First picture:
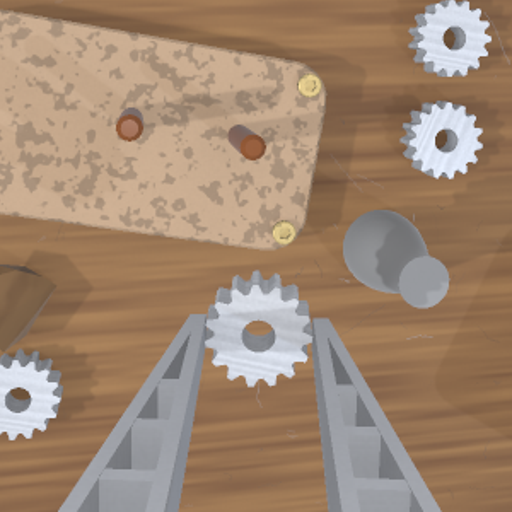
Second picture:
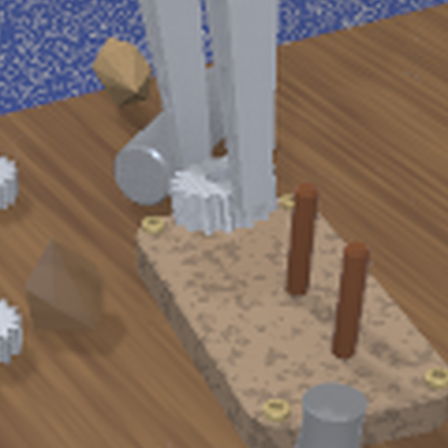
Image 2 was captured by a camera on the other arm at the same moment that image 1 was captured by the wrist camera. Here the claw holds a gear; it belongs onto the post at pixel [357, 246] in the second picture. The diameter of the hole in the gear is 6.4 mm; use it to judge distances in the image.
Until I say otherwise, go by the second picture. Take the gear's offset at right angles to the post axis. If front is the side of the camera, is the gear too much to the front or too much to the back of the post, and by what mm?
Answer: Too much to the front, 17.8 mm.
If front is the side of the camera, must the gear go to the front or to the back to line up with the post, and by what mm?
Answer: To the back, 17.8 mm.
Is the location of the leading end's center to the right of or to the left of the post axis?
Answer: left
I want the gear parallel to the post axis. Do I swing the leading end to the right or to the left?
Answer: left
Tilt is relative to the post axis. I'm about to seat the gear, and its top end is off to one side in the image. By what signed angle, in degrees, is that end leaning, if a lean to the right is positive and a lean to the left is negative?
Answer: -9°
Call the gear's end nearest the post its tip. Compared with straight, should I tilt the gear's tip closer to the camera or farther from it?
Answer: Farther from the camera.
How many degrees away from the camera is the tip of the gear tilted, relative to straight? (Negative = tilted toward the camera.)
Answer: -5°
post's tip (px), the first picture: (253, 147)
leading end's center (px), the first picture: (259, 320)
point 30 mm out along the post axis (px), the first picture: (277, 166)
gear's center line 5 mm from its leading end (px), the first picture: (258, 331)
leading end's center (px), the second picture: (225, 211)
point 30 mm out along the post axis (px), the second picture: (376, 109)
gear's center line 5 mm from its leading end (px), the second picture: (223, 187)
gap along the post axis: 0.0160 m
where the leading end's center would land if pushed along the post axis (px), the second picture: (221, 282)
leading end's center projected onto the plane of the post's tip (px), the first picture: (248, 296)
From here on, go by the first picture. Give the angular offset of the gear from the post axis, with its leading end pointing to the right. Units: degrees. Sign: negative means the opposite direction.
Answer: 9
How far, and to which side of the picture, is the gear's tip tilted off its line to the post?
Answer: 9° to the right
